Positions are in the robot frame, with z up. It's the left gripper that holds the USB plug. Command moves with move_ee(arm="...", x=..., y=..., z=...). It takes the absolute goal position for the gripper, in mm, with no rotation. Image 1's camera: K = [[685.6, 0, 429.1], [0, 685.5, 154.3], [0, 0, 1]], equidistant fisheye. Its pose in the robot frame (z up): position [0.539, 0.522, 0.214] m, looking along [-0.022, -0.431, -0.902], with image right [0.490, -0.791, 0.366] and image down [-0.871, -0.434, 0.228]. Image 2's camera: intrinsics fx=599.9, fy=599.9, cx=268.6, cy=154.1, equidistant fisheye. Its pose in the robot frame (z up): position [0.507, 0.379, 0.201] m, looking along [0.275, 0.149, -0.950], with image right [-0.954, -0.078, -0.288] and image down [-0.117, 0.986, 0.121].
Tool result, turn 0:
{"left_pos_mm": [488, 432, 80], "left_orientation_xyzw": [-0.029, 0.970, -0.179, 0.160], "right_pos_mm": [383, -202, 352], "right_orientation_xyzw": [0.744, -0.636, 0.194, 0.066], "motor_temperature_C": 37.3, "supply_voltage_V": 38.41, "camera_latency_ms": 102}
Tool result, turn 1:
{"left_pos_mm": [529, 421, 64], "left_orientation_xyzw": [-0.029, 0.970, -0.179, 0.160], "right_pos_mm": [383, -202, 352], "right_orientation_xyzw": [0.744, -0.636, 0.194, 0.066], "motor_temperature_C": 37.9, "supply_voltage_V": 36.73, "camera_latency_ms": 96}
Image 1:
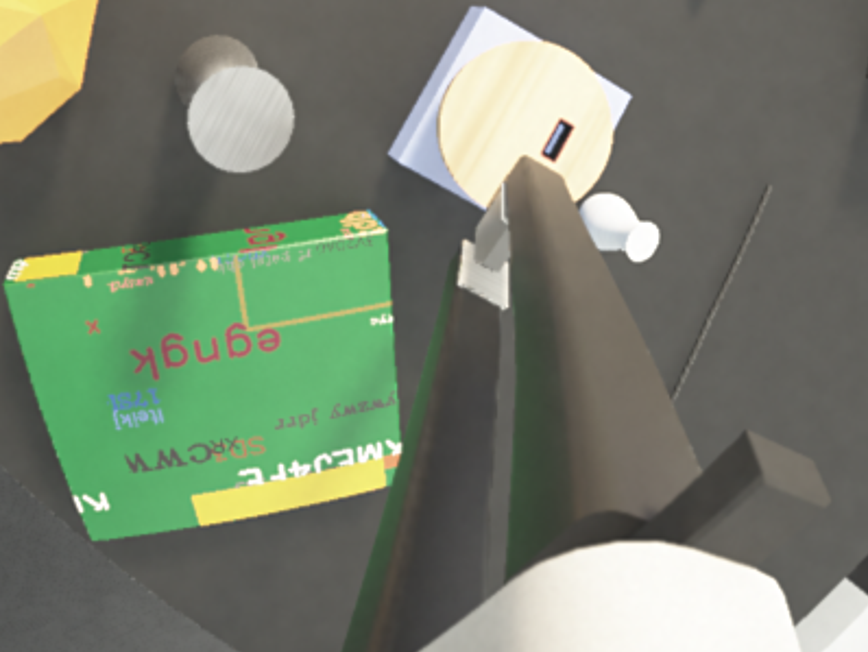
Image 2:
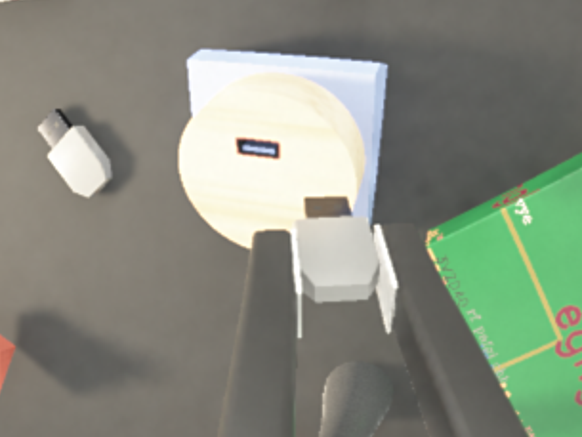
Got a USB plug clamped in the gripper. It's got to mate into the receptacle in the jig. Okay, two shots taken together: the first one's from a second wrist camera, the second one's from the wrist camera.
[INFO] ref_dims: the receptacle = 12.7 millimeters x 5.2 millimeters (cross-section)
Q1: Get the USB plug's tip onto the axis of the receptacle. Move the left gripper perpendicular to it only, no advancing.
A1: move_ee(arm="left", x=551, y=413, z=67)
